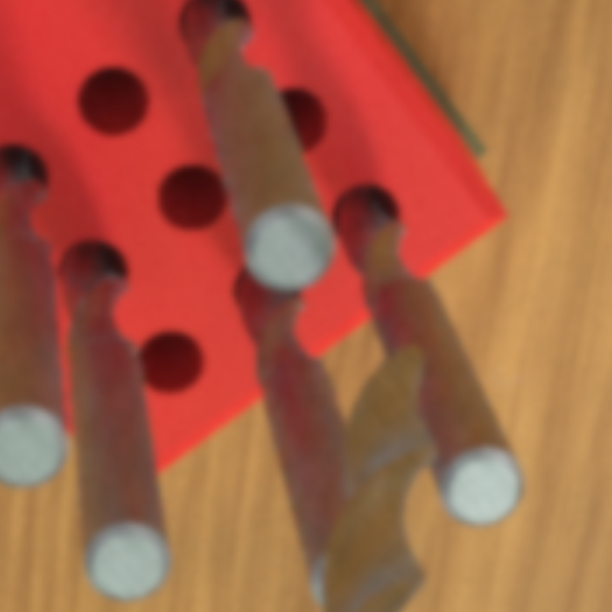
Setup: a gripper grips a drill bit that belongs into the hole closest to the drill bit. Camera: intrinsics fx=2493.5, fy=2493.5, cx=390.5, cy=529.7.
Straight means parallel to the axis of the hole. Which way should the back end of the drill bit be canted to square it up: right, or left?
It should be canted right.
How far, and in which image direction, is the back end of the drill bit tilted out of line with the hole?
12.8° to the left
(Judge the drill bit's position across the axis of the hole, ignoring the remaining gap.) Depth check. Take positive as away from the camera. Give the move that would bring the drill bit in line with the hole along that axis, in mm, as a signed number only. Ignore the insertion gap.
+1.6
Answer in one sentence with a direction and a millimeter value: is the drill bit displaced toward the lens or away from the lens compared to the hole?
It is displaced 1.6 mm toward the lens.
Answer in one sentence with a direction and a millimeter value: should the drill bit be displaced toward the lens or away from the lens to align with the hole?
It should be displaced 1.6 mm away from the lens.
